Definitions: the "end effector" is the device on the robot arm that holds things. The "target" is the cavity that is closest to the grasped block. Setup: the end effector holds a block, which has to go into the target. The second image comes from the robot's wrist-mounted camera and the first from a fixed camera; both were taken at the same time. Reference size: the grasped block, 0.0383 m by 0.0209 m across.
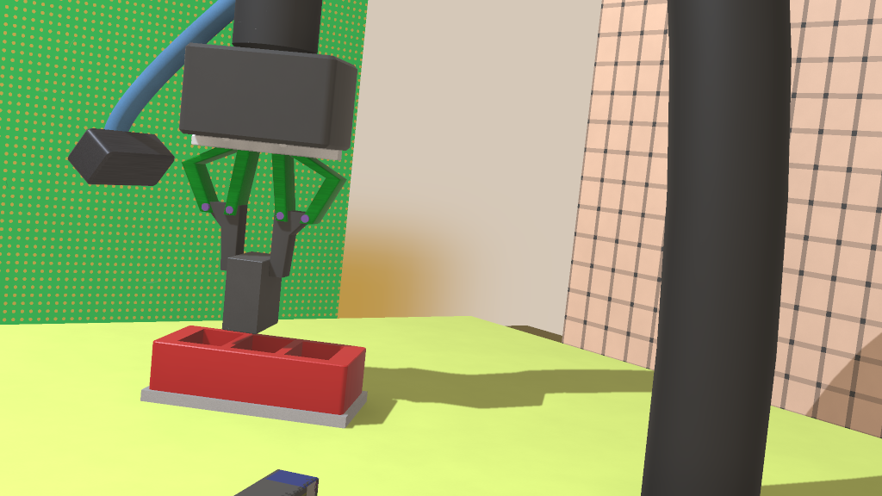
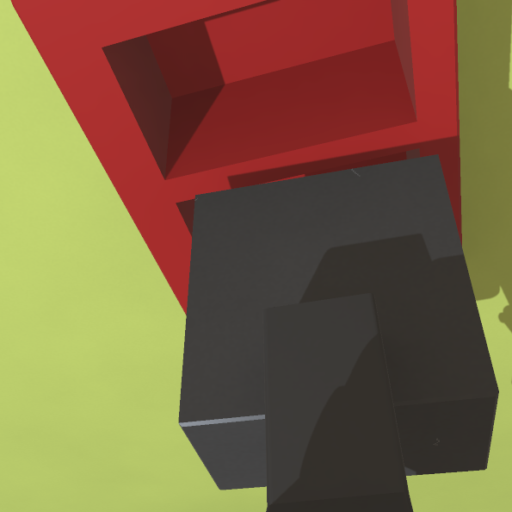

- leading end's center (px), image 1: (250, 326)
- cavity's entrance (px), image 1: (263, 343)
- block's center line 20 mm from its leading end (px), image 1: (253, 293)
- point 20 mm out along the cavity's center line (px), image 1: (266, 310)
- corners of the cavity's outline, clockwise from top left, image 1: (230, 347), (253, 335), (294, 340), (274, 353)
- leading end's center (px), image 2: (320, 220)
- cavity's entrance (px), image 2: (306, 228)
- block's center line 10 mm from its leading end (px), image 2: (324, 264)
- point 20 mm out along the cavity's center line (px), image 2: (314, 310)
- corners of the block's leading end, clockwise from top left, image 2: (195, 193), (437, 152), (436, 245), (225, 275)
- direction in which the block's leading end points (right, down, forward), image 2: [0.02, -0.80, 0.60]
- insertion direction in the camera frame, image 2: [0.00, -0.80, 0.60]
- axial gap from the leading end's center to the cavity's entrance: 9 mm
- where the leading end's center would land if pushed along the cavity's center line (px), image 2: (316, 186)
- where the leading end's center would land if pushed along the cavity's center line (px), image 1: (249, 340)
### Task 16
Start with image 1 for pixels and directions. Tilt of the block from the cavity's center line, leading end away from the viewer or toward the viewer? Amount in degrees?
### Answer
1° away
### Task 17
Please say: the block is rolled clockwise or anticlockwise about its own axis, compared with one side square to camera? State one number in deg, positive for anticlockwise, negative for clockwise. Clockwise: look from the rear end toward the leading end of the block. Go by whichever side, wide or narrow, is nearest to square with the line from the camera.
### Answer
-19
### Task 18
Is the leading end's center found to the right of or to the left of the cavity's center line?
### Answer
left
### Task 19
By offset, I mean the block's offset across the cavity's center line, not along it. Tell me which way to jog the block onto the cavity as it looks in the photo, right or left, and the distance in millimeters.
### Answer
Right, 8 millimeters
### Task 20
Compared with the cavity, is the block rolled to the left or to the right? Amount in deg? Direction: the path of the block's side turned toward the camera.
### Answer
3° left
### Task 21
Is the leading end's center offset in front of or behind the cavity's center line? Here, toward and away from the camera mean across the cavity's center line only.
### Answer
behind
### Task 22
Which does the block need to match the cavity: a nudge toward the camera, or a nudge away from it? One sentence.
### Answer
It needs a nudge toward the camera.
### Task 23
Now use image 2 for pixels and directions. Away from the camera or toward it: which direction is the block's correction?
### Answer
Away from the camera.
